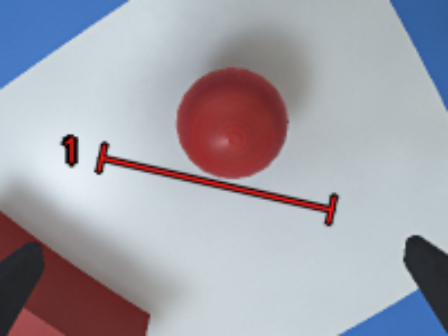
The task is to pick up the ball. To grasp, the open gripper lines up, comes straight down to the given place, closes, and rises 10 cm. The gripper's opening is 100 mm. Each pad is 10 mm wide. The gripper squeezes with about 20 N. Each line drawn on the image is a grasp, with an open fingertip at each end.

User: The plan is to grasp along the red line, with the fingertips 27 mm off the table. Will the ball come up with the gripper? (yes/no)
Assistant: no
